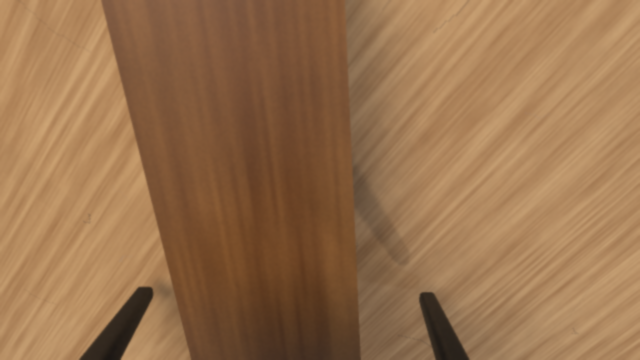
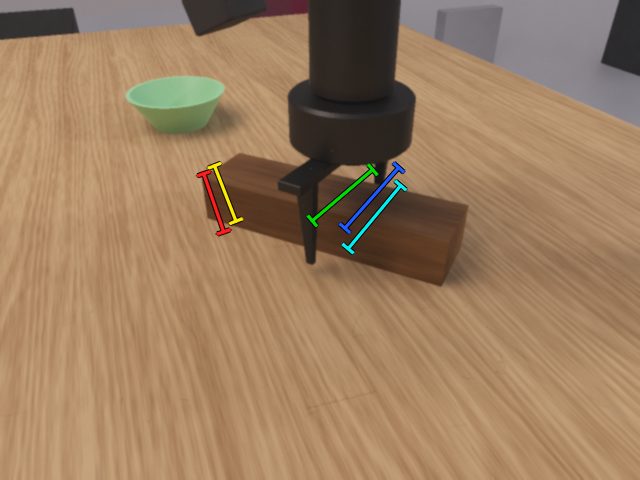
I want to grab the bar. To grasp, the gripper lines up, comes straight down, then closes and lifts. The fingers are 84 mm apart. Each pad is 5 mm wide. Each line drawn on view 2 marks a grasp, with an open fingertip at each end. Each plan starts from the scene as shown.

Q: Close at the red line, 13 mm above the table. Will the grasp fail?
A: Yes

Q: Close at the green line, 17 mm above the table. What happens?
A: A finger hits the bar on the way in.

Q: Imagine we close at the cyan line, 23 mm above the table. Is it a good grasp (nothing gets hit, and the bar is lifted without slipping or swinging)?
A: Yes.
